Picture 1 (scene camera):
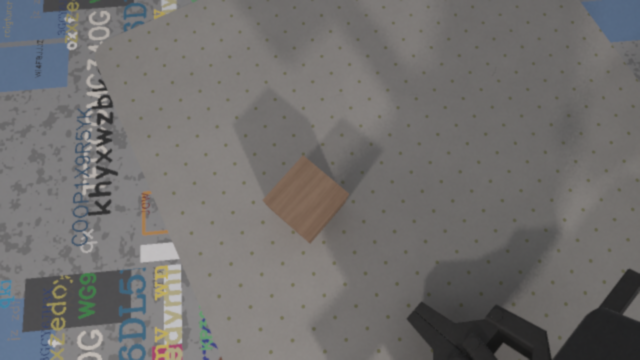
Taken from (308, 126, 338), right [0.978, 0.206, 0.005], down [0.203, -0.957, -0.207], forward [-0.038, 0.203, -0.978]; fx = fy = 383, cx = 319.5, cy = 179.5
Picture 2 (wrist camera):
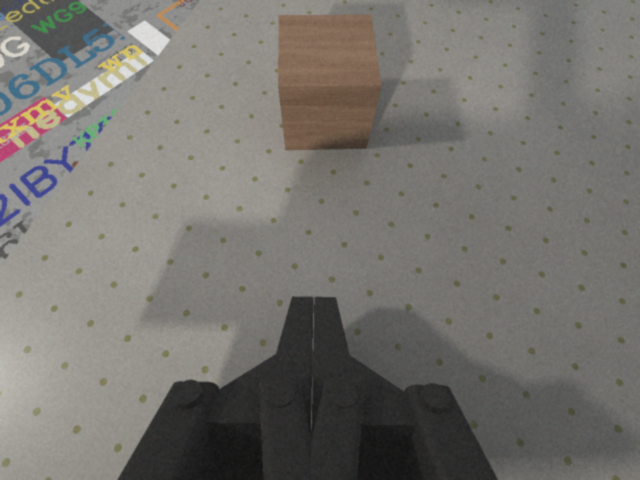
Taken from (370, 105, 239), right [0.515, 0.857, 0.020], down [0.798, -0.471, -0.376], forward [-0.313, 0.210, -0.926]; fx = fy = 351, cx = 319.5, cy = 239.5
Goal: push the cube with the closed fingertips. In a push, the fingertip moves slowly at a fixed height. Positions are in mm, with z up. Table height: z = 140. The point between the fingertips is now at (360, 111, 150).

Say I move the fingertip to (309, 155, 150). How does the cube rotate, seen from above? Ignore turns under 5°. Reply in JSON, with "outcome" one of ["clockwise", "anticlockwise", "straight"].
{"outcome": "anticlockwise"}
